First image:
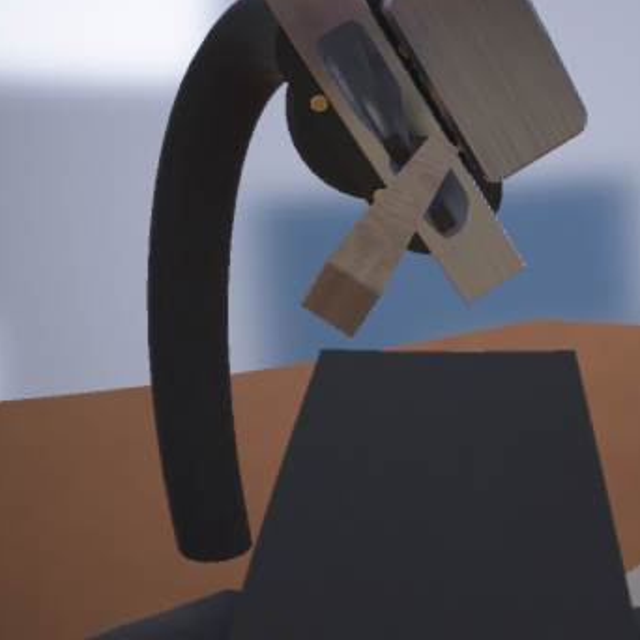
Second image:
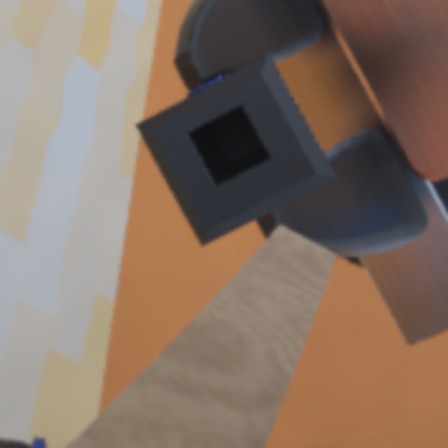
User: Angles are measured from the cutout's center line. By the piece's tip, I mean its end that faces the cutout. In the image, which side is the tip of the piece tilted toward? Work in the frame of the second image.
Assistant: Right

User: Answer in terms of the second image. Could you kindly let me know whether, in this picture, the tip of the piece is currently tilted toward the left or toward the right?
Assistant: The tip is tilted toward the right.

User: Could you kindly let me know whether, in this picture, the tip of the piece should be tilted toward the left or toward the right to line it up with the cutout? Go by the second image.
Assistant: The tip should be tilted toward the left.

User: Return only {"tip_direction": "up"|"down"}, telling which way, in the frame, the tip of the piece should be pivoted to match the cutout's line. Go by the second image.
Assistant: {"tip_direction": "up"}

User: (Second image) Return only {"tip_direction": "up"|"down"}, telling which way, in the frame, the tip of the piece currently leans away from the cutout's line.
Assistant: {"tip_direction": "down"}

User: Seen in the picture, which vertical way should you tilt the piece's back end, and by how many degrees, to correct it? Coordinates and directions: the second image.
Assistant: Down, 2°

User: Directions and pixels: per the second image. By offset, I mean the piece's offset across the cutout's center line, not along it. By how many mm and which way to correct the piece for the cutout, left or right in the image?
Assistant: 9 mm left

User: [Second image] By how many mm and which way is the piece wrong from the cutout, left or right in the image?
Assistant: 9 mm right

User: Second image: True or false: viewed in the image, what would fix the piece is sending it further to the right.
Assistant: False

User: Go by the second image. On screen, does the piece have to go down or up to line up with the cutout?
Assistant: Up

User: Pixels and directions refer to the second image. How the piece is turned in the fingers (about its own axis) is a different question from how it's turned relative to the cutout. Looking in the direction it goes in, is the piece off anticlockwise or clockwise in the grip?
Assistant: clockwise

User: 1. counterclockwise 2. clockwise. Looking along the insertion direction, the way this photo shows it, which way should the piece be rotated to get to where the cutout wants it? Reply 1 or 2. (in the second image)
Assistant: 2

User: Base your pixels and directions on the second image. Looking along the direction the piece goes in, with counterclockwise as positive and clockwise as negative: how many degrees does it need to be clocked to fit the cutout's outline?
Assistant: -33°

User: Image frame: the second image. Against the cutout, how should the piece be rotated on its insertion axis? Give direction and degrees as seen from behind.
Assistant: Clockwise 33°
